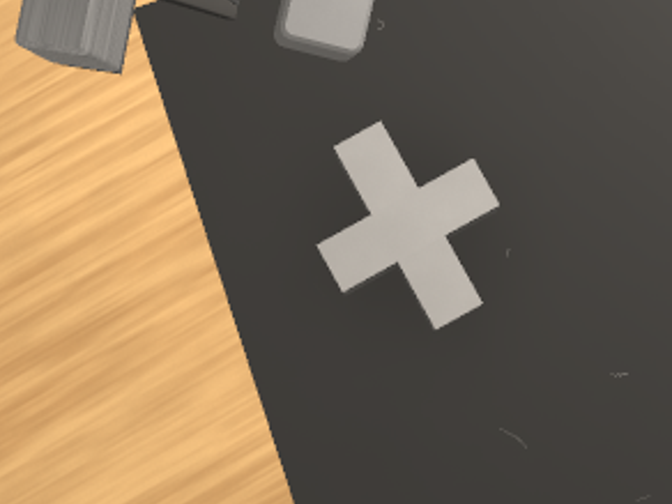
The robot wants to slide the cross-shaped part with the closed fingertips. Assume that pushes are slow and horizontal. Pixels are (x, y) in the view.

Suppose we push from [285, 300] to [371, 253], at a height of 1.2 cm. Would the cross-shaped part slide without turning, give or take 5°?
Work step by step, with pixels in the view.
In the view, it goes mostly right.
The center of mass is at [407, 228].
The push's line passes through the center of mass.
Pushing right, through the center of mass, slides it with almost no turn.
Answer: Yes
